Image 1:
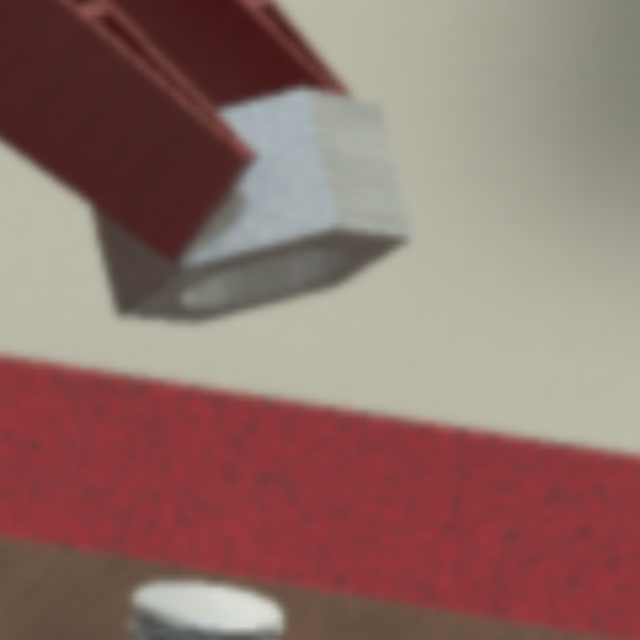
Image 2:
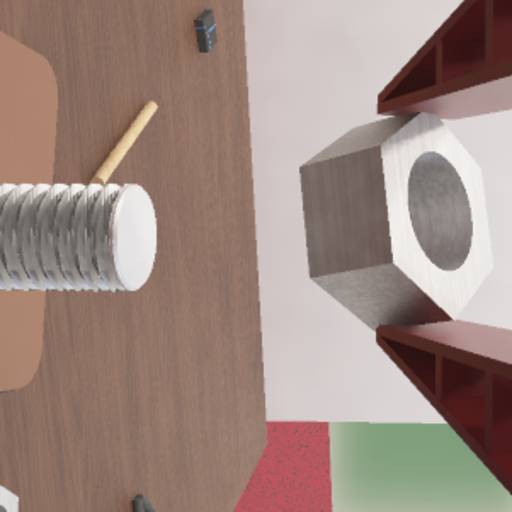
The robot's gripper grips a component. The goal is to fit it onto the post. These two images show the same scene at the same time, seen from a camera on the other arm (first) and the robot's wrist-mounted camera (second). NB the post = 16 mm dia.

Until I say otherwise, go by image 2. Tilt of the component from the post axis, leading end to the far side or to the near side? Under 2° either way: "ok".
Far side

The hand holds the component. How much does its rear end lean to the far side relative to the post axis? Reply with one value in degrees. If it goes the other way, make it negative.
-29

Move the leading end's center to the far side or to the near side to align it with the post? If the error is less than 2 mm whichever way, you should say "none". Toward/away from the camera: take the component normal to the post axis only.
none

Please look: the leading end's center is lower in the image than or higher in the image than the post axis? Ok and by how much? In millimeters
Higher, 2 mm

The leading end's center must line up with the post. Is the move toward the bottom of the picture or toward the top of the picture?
Down

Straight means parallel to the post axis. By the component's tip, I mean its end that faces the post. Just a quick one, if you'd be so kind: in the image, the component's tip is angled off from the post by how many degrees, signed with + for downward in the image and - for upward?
+10°

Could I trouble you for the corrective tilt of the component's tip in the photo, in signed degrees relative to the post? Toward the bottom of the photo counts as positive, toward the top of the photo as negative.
-10°
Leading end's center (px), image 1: [264, 279]
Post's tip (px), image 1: [207, 603]
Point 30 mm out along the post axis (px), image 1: [248, 304]
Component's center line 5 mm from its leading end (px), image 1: [252, 229]
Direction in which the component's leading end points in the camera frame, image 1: [0.23, 0.97, -0.02]
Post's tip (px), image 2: [137, 237]
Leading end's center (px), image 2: [361, 228]
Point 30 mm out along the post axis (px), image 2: [344, 238]
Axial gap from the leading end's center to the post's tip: 32 mm
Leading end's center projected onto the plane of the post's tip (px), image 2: [139, 227]
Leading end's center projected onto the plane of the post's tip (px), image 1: [220, 602]
